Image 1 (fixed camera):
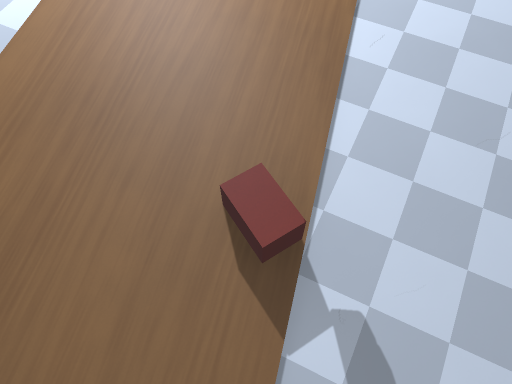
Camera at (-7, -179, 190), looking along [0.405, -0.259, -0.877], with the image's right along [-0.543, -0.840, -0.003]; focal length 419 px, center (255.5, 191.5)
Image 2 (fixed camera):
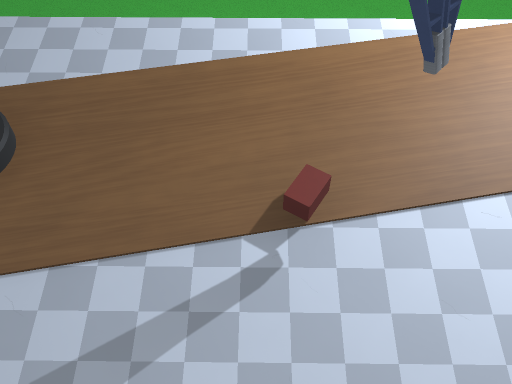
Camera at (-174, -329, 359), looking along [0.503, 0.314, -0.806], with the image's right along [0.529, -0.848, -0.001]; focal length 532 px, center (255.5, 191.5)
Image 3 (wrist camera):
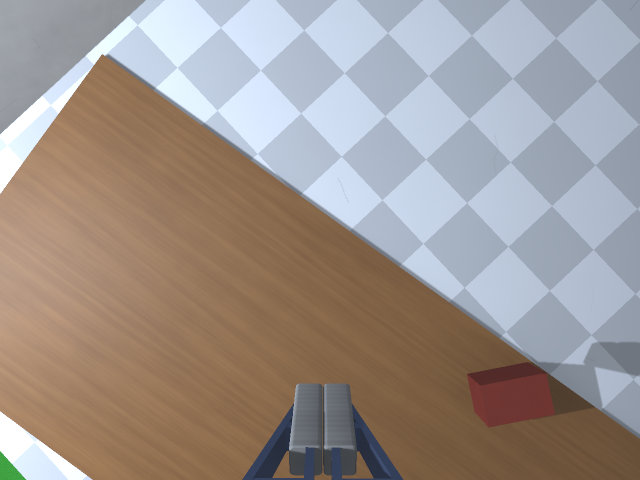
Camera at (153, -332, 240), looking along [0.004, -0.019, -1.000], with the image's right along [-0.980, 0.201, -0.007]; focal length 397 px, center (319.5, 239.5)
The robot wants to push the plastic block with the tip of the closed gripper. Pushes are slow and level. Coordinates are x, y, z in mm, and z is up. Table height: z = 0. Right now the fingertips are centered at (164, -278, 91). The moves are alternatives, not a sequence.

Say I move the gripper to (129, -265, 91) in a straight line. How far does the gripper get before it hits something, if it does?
All the way

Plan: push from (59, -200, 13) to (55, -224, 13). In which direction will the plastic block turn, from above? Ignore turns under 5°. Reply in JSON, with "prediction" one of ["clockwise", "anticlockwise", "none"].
{"prediction": "anticlockwise"}

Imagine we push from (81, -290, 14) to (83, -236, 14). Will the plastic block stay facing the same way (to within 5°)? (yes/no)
no

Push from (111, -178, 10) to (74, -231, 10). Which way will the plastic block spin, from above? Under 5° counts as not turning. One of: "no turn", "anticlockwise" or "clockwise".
clockwise

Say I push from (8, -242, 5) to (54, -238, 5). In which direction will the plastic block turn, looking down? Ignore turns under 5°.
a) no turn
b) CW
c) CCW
c

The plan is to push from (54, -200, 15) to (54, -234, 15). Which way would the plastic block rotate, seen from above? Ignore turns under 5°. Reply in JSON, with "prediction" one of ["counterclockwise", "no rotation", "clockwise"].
{"prediction": "counterclockwise"}
